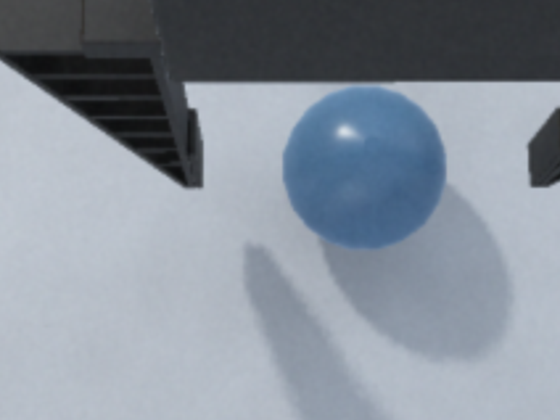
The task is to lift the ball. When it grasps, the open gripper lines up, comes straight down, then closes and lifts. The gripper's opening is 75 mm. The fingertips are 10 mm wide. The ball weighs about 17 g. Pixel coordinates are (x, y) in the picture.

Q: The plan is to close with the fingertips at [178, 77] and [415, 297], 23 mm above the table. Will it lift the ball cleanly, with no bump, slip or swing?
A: No
